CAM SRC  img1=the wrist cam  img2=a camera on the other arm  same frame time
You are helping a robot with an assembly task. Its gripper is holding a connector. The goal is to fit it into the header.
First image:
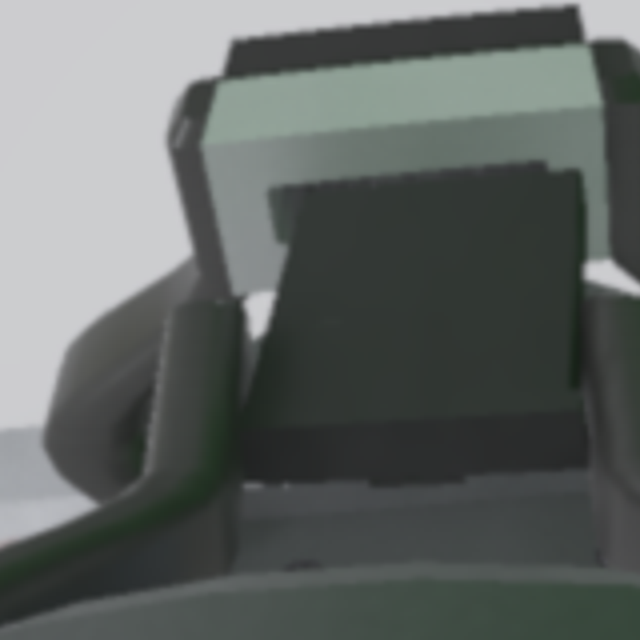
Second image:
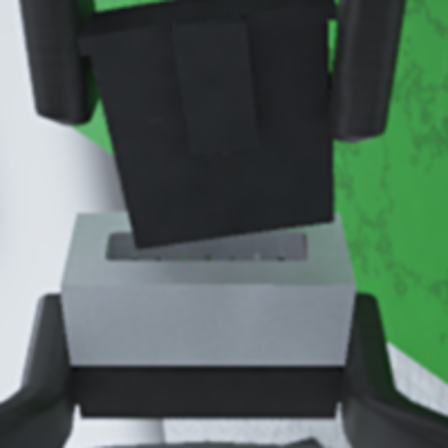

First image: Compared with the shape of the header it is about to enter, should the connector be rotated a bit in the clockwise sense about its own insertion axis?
Yes
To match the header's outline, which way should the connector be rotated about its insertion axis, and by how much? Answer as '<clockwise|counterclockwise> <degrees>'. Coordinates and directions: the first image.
clockwise 4
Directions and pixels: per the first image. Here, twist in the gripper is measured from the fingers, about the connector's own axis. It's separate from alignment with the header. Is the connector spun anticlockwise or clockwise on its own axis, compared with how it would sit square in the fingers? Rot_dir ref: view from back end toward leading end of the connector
Anticlockwise
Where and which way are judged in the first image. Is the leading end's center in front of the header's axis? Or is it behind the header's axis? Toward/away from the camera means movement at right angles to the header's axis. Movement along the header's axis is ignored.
In front
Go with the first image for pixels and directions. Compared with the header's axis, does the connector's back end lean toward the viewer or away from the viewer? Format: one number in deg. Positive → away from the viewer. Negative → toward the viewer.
7
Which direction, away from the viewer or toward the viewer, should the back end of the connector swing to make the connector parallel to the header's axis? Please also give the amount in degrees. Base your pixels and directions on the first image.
7° toward
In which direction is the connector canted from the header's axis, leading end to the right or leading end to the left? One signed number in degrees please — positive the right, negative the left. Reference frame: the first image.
6
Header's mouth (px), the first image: (410, 202)
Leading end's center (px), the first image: (445, 203)
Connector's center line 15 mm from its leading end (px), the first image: (426, 320)
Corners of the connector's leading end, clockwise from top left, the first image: (301, 189), (582, 165), (589, 217), (316, 239)
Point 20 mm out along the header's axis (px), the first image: (408, 336)
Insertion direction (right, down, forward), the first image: [-0.04, -0.63, 0.78]
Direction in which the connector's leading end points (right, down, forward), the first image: [0.07, -0.72, 0.69]
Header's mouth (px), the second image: (207, 245)
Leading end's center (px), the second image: (233, 223)
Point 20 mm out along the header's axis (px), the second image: (207, 94)
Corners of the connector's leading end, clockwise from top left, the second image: (135, 223), (327, 196), (336, 224), (135, 252)
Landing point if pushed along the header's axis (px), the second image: (233, 240)
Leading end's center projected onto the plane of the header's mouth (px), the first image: (444, 188)
